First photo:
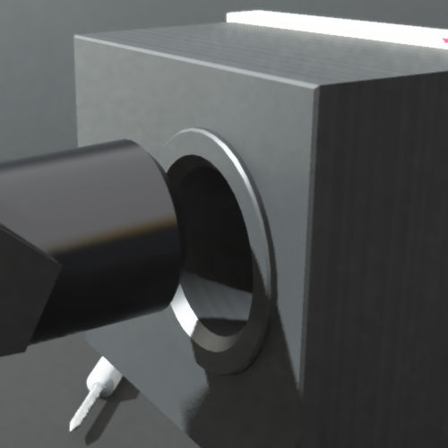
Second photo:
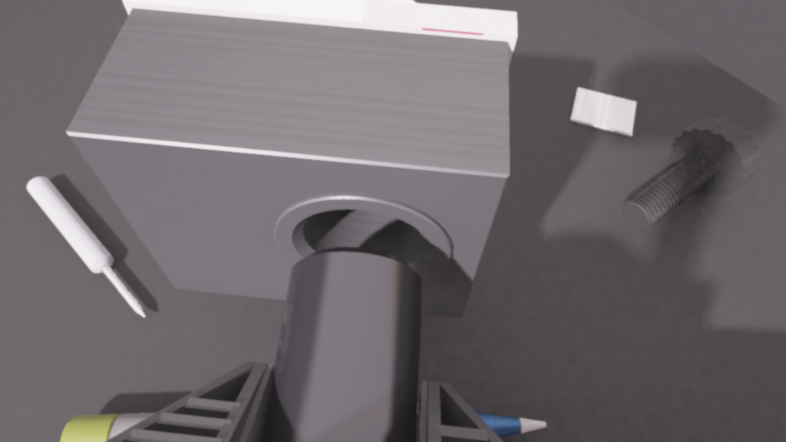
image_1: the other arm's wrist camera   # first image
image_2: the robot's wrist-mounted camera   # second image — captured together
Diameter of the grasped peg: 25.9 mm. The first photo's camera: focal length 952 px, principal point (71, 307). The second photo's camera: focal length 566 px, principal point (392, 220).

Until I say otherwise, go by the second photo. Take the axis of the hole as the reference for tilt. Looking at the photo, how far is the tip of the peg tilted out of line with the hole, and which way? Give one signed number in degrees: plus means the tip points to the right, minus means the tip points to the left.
-2.2°
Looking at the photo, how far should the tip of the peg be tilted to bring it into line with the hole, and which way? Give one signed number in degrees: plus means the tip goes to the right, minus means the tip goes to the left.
2.2°
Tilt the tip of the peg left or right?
Right
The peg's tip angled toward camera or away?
toward
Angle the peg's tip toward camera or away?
away
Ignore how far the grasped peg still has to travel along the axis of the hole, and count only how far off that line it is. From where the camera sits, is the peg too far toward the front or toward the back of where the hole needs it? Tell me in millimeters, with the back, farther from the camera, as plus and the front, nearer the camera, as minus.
-6 mm
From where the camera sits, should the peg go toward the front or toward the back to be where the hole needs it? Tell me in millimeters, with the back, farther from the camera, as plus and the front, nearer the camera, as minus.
+6 mm
